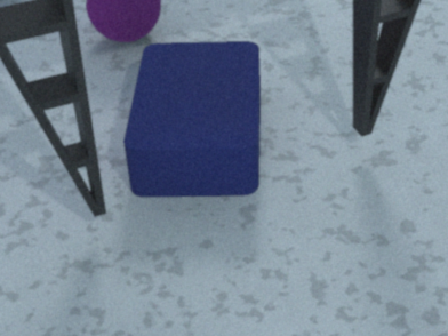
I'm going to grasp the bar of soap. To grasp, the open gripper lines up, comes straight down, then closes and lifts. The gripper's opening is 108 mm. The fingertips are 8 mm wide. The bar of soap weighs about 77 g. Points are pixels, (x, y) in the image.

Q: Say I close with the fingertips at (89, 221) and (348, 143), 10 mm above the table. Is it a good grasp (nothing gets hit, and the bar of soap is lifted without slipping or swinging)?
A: No
